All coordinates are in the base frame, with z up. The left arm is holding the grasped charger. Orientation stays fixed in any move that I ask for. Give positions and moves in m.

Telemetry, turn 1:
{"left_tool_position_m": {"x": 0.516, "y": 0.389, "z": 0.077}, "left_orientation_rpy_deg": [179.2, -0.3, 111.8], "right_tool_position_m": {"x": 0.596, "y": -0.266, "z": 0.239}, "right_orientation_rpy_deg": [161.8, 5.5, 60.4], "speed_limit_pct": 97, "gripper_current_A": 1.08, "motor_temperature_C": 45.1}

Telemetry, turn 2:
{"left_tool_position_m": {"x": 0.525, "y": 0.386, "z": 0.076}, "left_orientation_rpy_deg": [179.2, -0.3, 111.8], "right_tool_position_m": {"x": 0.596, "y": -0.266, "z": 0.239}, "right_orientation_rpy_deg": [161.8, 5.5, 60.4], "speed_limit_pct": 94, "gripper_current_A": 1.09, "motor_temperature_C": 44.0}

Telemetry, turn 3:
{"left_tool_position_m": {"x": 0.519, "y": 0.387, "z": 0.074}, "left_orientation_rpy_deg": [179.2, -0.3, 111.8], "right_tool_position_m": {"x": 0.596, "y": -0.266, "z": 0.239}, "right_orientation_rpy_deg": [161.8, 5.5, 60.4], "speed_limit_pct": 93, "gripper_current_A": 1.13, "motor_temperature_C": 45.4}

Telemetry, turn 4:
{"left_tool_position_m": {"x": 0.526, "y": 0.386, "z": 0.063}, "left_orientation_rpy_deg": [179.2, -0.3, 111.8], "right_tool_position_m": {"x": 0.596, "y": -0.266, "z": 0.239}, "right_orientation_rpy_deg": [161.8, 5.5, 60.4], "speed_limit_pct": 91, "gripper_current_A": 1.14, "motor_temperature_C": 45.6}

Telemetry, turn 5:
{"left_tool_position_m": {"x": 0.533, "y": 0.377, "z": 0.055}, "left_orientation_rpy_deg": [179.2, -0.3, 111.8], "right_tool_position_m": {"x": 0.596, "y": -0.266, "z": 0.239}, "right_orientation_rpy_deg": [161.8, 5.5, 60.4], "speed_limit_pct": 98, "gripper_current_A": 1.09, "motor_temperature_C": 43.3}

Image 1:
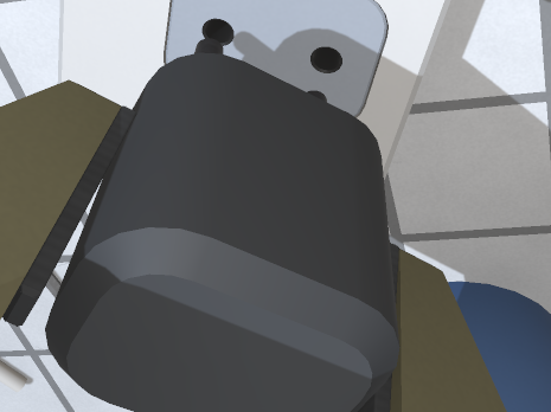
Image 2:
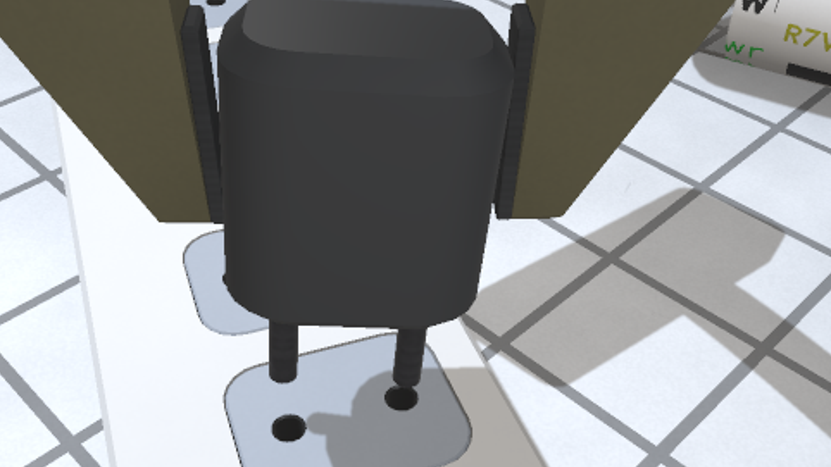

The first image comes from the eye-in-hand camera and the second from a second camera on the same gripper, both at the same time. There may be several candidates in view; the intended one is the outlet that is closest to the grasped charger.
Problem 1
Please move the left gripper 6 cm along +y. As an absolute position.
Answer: {"x": 0.533, "y": 0.437, "z": 0.055}
